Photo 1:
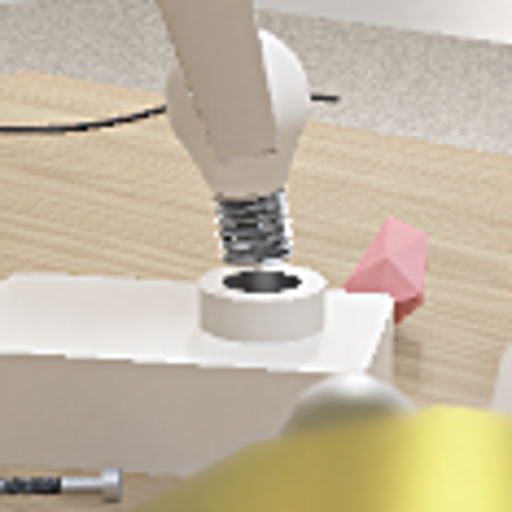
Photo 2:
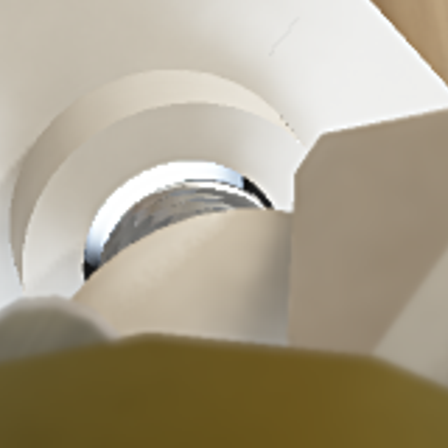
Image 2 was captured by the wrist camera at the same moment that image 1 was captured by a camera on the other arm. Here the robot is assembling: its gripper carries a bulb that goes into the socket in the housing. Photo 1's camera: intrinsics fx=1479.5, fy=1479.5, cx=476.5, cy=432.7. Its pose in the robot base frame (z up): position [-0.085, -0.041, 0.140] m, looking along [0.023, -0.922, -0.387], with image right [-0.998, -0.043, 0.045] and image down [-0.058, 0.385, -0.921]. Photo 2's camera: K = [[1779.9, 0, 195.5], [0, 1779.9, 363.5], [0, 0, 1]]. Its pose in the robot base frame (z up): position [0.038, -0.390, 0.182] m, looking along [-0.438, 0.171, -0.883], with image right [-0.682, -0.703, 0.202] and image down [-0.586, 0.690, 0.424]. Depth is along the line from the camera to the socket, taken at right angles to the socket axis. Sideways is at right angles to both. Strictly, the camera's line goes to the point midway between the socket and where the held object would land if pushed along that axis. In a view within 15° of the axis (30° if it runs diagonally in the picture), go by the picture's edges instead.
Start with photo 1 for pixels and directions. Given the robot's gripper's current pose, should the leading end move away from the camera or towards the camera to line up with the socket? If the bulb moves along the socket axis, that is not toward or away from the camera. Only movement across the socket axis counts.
towards

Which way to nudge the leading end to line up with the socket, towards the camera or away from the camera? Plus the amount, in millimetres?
towards, 0.9 mm

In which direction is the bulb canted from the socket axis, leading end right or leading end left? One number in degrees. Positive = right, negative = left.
+6

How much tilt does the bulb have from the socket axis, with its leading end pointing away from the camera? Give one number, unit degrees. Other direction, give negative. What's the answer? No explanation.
0

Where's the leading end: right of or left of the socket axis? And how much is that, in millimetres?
left, 1.0 mm
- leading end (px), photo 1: [257, 258]
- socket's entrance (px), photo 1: [262, 281]
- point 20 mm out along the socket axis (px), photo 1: [261, 196]
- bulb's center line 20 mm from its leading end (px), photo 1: [247, 173]
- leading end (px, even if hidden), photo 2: [194, 269]
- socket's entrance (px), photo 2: [185, 260]
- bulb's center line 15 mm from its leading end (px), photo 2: [215, 330]
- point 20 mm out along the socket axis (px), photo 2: [234, 353]
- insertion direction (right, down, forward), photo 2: [-0.20, -0.42, 0.88]
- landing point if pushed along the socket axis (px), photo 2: [182, 247]
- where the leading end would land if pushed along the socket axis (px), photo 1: [258, 280]
